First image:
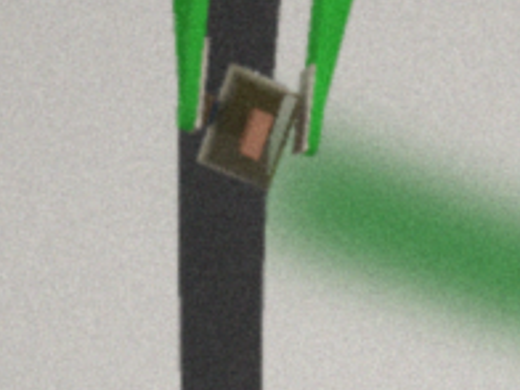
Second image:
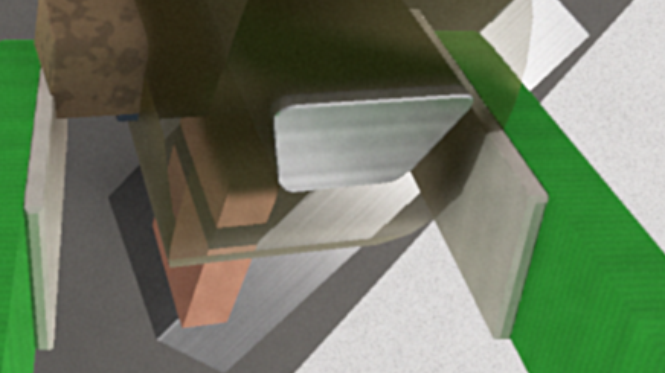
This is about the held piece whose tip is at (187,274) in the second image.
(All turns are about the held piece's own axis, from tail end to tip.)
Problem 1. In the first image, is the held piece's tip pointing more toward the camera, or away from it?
toward
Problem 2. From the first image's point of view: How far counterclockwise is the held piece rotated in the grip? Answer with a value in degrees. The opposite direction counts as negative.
-11
